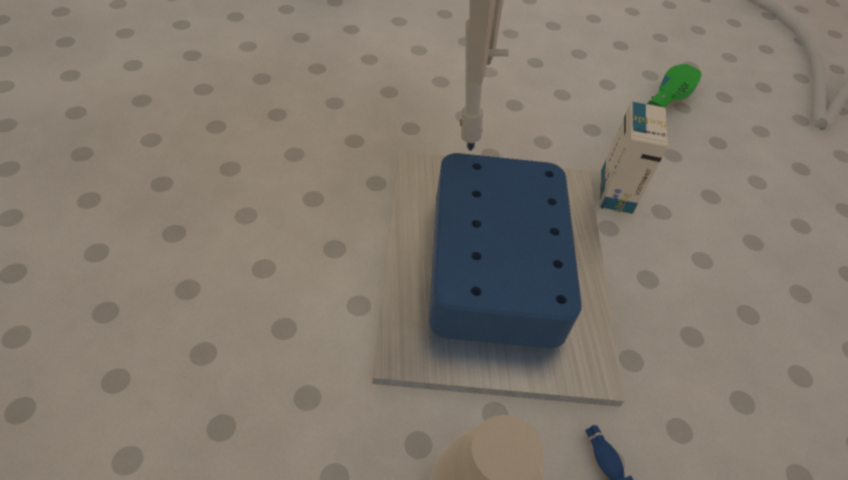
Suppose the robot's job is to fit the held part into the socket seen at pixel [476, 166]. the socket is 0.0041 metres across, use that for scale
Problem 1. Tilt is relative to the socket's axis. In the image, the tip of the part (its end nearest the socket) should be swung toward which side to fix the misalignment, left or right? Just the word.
left
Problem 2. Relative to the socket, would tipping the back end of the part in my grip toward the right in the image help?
Yes
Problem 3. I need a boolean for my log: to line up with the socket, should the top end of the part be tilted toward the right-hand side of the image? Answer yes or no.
yes
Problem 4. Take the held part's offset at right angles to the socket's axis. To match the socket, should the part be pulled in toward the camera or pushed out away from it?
Pulled in
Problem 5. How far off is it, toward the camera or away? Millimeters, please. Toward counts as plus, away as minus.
-5.4 mm
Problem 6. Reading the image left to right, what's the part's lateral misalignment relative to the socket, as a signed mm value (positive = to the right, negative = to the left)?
-4.2 mm
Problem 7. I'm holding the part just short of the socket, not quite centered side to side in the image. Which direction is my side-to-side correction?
Rightward.
